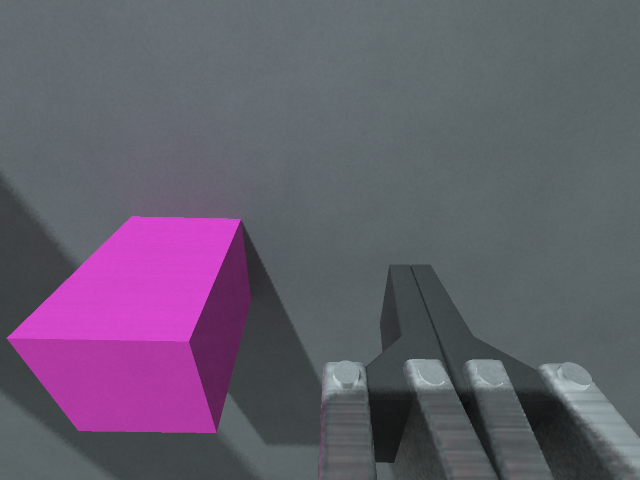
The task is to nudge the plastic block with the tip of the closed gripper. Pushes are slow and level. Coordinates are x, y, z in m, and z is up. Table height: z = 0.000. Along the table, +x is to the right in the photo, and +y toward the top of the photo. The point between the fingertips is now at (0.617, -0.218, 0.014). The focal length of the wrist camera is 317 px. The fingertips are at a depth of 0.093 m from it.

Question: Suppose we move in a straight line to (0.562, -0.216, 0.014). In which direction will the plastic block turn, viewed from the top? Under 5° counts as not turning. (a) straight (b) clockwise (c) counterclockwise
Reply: a
